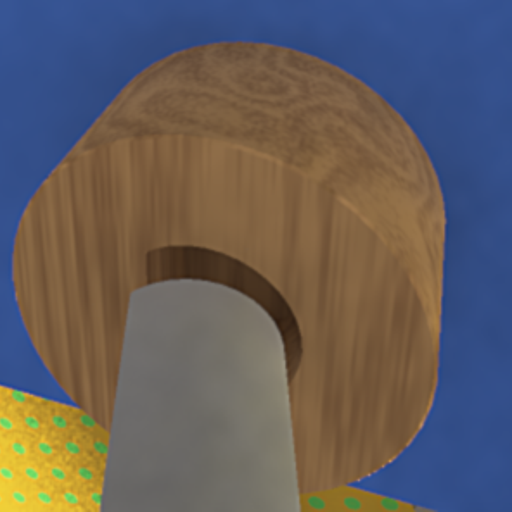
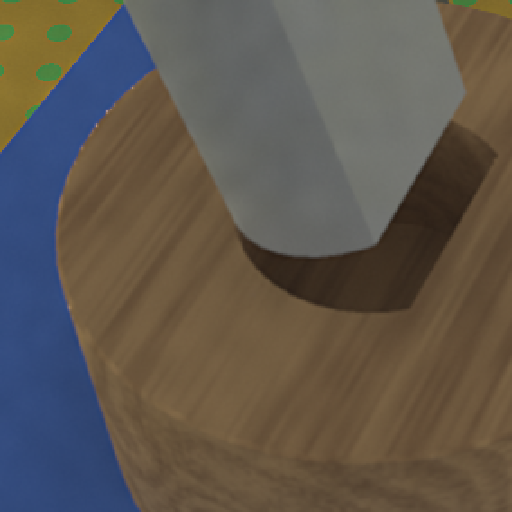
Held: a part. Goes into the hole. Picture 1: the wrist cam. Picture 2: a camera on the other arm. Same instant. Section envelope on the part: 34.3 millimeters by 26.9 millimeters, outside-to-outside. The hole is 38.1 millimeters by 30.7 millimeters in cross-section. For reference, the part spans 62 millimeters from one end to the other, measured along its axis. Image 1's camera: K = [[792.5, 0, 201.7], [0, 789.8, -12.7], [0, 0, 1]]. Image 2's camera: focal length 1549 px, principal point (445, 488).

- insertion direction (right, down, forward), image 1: [0.30, -0.34, 0.89]
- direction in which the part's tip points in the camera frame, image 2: [0.28, 0.62, 0.74]
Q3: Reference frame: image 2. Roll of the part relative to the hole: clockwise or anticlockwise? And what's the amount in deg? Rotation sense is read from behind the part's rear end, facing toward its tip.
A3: 0°
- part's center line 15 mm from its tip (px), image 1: (184, 430)
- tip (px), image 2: (355, 161)
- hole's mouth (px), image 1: (204, 328)
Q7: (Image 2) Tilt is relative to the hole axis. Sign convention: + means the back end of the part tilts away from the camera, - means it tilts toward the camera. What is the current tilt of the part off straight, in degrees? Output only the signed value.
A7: +7
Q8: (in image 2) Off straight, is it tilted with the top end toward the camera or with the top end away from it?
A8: Top away
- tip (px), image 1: (187, 357)
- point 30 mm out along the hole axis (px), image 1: (147, 465)
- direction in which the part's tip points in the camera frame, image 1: [0.02, -0.35, 0.94]
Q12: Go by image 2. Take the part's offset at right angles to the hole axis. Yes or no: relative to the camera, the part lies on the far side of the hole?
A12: No
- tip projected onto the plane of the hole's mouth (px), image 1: (206, 312)
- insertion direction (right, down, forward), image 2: [0.01, 0.56, 0.83]
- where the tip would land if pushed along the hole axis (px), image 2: (360, 223)
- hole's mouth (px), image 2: (375, 204)
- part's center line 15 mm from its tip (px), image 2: (315, 64)
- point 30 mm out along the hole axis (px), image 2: (363, 24)
